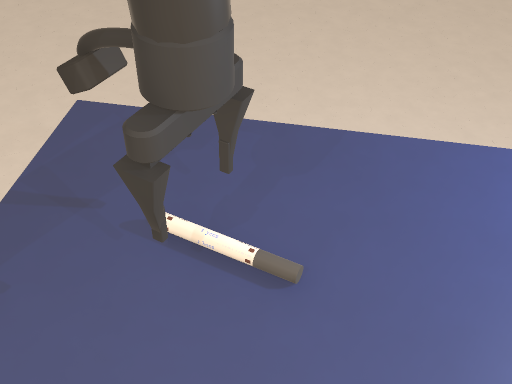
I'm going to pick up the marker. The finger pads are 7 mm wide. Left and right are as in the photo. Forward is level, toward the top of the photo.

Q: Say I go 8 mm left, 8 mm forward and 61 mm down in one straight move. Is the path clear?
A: No
